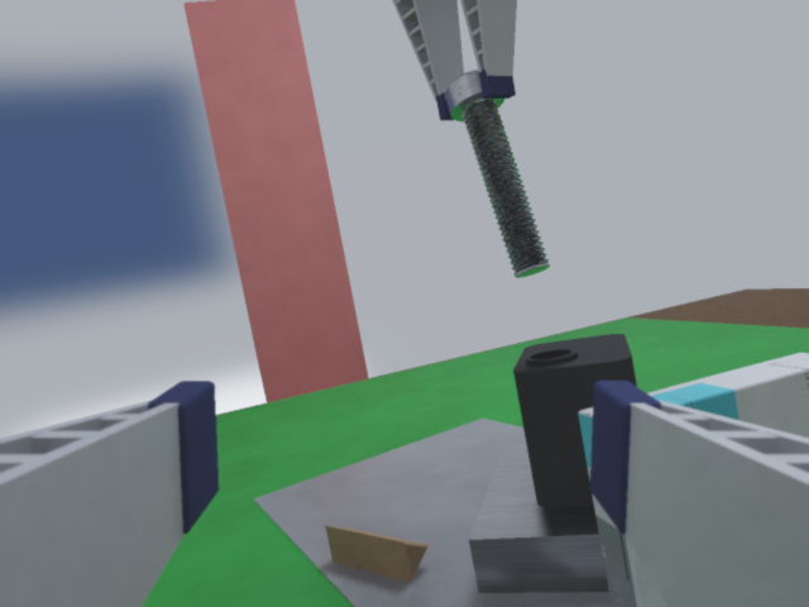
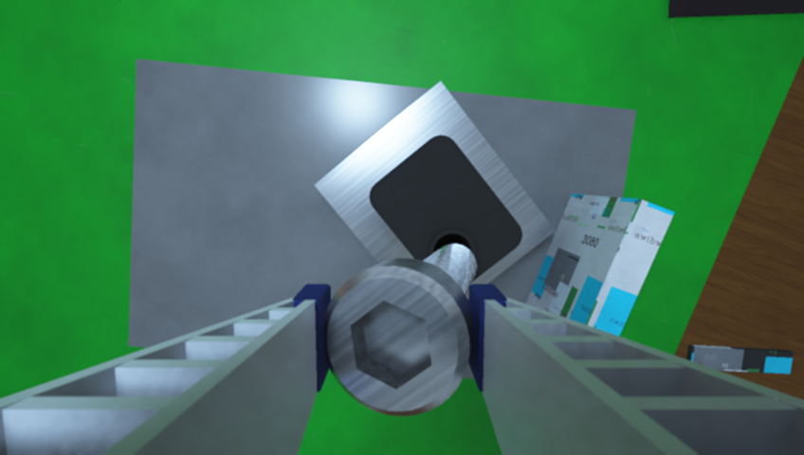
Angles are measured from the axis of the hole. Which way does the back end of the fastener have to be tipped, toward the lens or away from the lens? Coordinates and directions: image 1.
Toward the lens
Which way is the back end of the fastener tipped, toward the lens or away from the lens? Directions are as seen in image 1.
Away from the lens
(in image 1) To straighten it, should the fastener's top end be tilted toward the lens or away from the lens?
Toward the lens, 12 degrees.
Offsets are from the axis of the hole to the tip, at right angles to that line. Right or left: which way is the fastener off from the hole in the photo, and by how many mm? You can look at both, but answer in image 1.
Left, 1.7 mm
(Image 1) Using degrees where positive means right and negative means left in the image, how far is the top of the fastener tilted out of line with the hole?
-8°
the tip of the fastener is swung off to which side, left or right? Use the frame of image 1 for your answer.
right
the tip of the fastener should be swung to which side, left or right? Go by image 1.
left
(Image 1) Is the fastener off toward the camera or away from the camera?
away from the camera
